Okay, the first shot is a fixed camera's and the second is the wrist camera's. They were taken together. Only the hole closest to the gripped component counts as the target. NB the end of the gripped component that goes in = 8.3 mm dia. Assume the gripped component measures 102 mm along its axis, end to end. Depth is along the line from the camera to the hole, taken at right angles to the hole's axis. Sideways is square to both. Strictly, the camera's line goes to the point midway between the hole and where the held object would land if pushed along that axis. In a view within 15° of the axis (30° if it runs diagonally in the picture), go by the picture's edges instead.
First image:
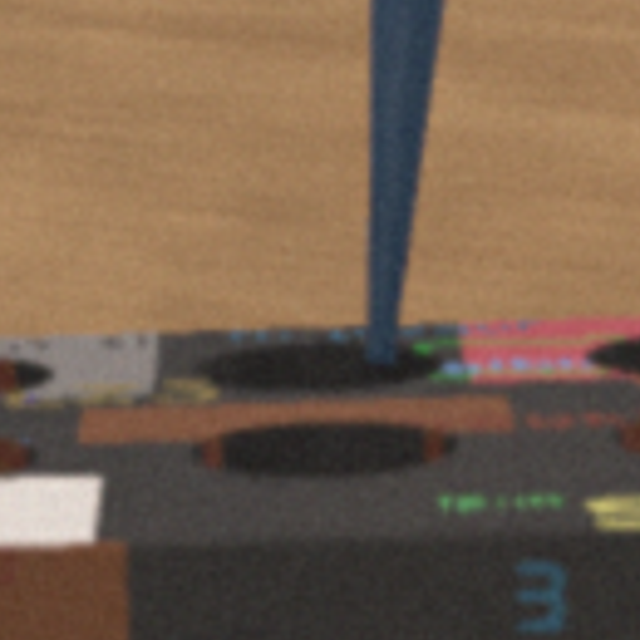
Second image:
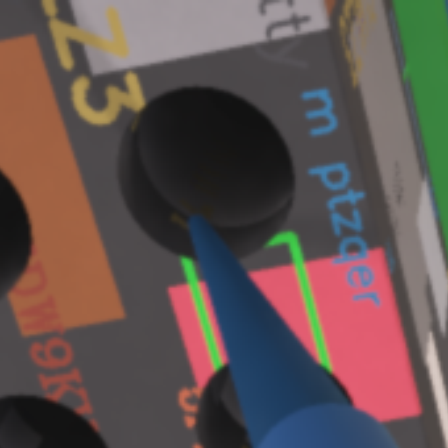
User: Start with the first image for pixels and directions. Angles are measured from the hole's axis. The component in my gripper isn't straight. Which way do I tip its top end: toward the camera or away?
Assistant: Toward the camera.
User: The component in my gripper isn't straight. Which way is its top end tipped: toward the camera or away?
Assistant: Away from the camera.
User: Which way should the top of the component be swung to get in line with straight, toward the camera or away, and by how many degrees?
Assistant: Toward the camera, 18°
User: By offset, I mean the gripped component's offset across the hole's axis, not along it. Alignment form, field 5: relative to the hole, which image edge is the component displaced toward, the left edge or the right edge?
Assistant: Right edge
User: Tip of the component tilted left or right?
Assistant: Left
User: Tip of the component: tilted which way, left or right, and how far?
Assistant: 5° to the left
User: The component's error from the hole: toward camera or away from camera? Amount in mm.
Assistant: Toward camera, 1.8 mm.
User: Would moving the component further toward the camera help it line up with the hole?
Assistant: No
